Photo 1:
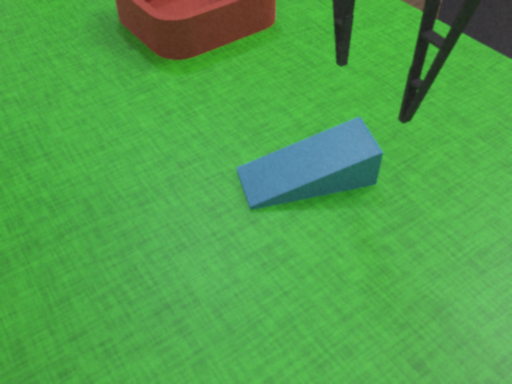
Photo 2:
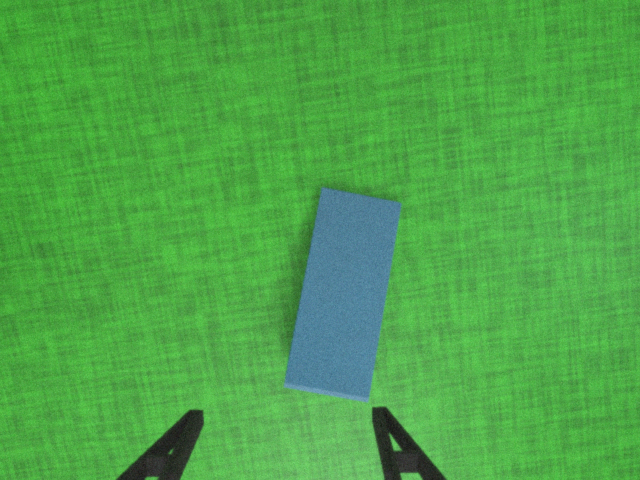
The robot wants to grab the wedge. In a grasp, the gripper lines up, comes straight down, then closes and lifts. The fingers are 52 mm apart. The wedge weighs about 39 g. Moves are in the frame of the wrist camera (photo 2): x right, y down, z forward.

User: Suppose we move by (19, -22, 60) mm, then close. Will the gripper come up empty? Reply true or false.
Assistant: false
